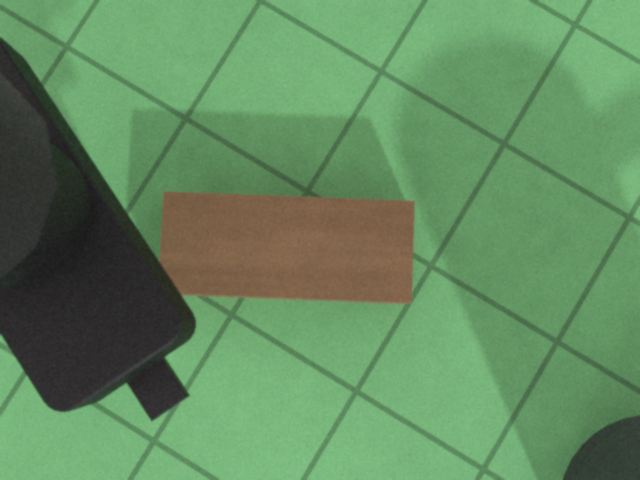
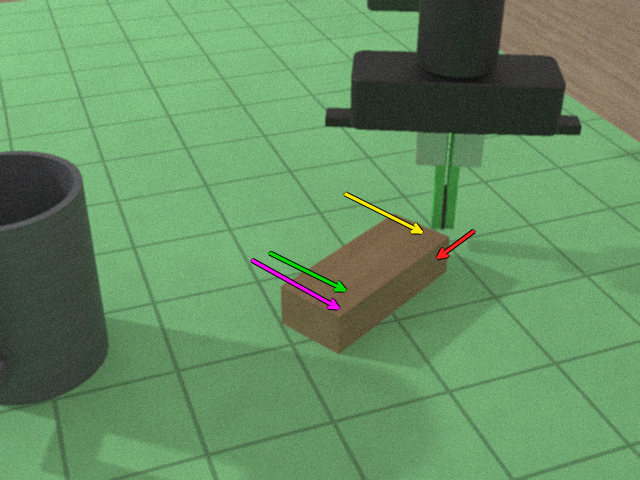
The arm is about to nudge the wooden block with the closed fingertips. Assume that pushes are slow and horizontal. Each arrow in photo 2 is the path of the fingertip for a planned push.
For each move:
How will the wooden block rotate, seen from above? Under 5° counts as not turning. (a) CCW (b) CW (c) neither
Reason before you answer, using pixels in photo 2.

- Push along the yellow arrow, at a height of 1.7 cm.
Center of mass: (368, 278)
Path: (345, 194) to (420, 231)
Looking along the push, its line passes 4.7 cm left of the center of mass.
Pushing on the left turns it clockwise.
Answer: b
